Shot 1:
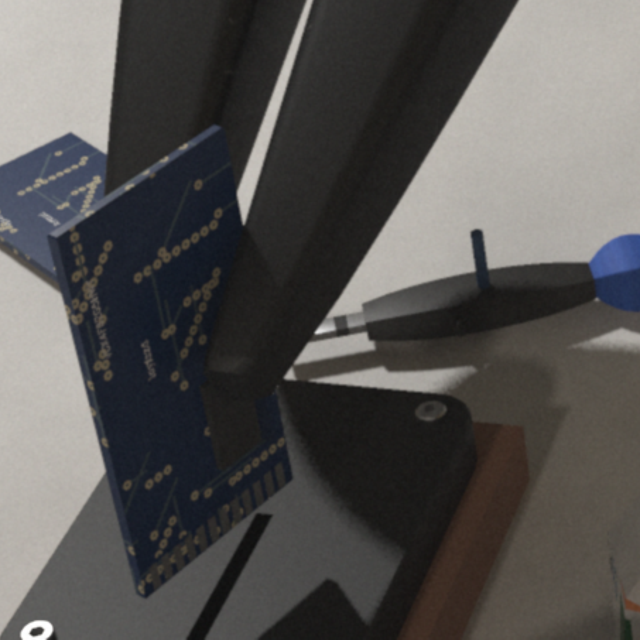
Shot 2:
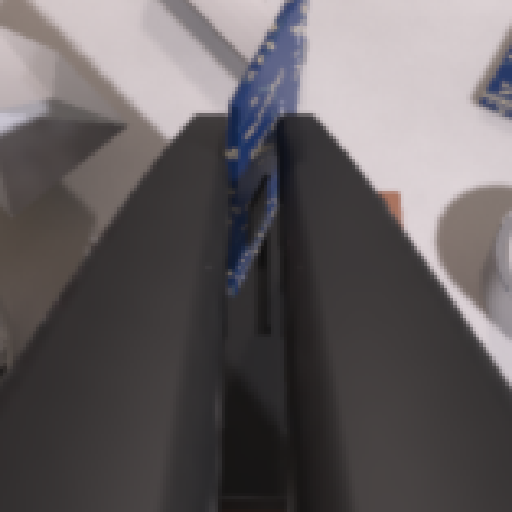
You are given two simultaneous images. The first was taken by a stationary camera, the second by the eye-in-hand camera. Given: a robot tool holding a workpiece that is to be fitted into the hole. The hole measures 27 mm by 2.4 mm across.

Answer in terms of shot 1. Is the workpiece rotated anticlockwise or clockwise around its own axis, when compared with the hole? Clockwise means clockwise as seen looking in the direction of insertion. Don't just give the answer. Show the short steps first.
Across its lower end, its midline runs from (141, 598) to (289, 478)
Matched to the hole, that would run from (176, 608) to (255, 469)
So it's rolled about 22° clockwise
=> clockwise
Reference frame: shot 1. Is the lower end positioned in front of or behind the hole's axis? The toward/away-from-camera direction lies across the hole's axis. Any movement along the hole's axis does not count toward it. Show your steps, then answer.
Shot 1: lower end at (217, 536), hole at (226, 582)
Shot 2: lower end at (258, 236), hole at (262, 268)
Let g be the gap along the axis, d the offset away from shot 1's camera, and s the offset to the right in shot 1
s ≈ 0.1 mm
In shot 1 it looks 5.8 mm out along the axis: 0.77 g + 0.64 d = 5.8
In shot 2 it looks 5.7 mm out along the axis: 0.49 g - 0.73 d - 0.49 s = 5.7
Solving: g = 9.0 mm, d = -1.8 mm
=> in front
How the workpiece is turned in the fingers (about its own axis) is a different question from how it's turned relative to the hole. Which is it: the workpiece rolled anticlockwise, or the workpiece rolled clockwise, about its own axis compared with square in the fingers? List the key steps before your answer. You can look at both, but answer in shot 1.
Across its lower end, its midline runs from (141, 598) to (289, 478)
Square in the fingers, that would run from (176, 608) to (255, 469)
So it's rolled about 22° clockwise
=> clockwise
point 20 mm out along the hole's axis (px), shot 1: (199, 458)
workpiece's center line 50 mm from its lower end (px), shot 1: (141, 196)
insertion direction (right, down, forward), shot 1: [0.09, 0.83, 0.55]
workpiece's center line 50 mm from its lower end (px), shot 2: (270, 47)
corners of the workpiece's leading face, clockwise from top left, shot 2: (281, 179), (289, 182), (234, 297), (225, 294)
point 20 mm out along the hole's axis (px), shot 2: (267, 211)
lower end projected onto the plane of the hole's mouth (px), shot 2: (257, 261)
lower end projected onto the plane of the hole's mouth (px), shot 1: (229, 591)
